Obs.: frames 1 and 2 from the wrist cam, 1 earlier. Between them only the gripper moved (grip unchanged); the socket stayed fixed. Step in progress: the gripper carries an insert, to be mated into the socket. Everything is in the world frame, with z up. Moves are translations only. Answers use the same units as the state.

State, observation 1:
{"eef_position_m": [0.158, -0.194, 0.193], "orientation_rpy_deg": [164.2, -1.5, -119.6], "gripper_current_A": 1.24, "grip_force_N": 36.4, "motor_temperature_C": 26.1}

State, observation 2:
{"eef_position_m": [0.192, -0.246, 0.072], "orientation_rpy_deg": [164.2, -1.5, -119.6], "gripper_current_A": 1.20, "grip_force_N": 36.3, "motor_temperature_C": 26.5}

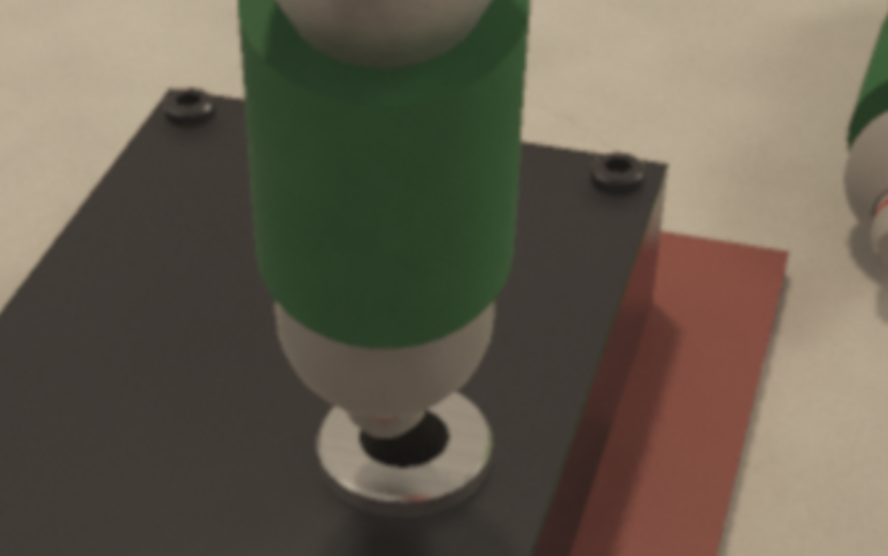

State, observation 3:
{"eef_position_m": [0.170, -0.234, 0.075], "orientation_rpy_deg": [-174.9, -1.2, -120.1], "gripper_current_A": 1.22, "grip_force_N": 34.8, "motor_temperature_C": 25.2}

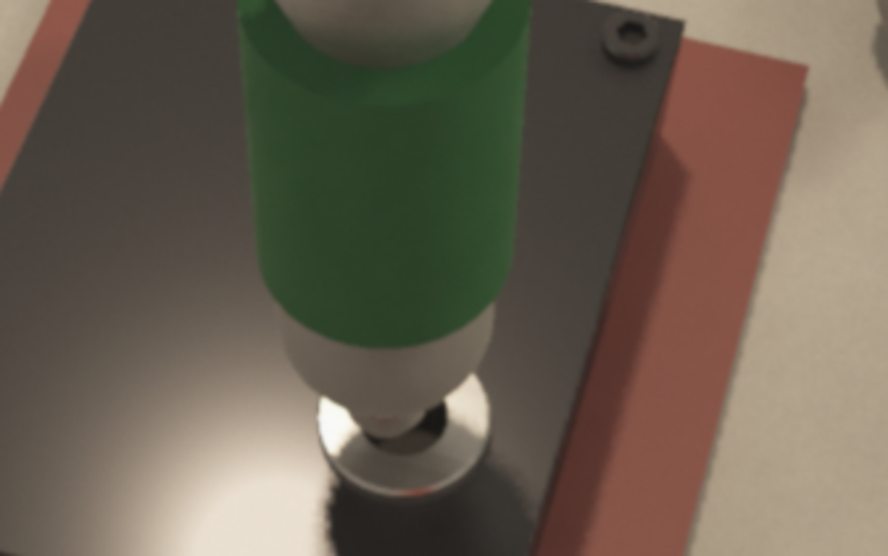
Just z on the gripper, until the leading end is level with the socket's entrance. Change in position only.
[0.000, 0.000, -0.006]
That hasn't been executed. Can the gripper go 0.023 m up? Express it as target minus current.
[0.000, 0.000, 0.023]
